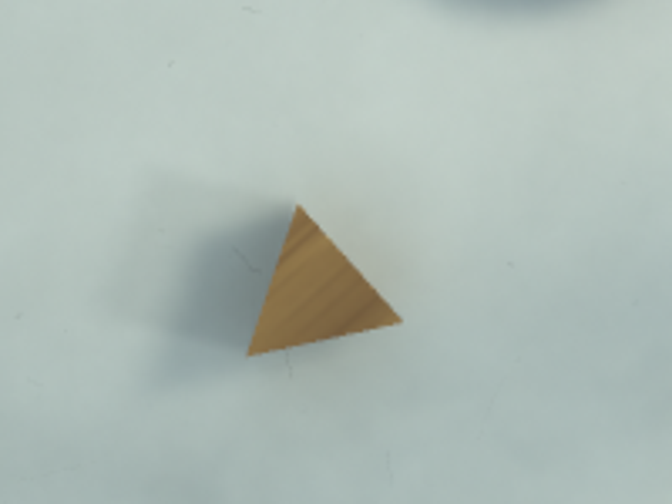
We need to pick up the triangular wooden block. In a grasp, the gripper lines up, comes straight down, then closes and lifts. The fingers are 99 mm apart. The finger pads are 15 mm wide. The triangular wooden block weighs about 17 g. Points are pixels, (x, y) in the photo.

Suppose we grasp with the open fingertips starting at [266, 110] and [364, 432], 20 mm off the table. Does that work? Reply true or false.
true
